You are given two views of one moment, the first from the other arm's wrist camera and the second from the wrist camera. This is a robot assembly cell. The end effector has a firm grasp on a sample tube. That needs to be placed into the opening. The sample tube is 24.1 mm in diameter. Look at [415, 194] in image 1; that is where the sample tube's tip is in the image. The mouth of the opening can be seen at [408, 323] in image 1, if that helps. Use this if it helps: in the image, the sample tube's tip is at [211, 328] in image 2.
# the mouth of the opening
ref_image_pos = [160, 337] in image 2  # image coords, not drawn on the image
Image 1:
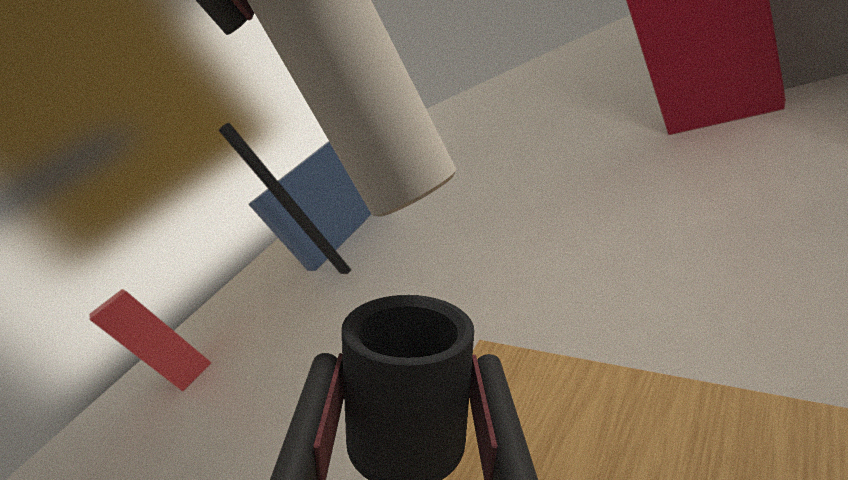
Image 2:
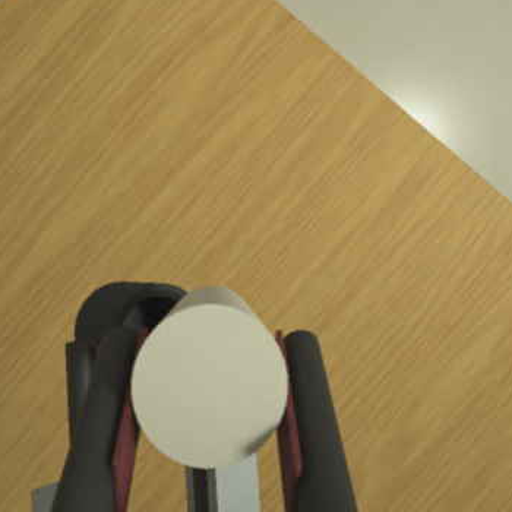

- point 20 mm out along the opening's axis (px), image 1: [409, 253]
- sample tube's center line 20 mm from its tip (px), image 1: [376, 122]
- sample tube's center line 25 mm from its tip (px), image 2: [211, 340]
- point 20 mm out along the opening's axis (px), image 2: [187, 343]
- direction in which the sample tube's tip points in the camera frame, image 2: [-0.04, 0.18, 0.98]
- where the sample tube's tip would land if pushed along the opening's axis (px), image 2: [162, 319]
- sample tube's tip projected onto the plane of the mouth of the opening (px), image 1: [412, 313]
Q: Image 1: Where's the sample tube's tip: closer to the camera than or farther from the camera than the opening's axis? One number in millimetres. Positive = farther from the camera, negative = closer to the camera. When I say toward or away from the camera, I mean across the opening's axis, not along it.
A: 5
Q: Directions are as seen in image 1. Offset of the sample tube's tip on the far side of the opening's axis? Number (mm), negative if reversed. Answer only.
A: 5
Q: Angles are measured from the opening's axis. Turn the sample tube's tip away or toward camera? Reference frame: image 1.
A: away
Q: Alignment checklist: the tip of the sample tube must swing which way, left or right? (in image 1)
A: left
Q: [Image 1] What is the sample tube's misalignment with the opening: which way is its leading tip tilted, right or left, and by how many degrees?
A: Right, 30 degrees
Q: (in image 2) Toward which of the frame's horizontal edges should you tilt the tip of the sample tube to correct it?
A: Toward the bottom edge
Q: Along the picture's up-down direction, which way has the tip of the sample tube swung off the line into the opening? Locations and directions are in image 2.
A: Upward
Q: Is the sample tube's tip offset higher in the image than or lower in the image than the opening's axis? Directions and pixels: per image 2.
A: higher
